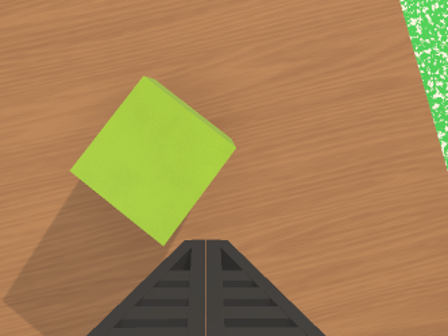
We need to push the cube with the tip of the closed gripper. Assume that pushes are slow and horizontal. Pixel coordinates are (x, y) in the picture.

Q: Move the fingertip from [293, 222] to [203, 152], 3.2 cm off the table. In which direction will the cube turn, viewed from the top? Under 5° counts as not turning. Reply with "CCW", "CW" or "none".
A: CCW
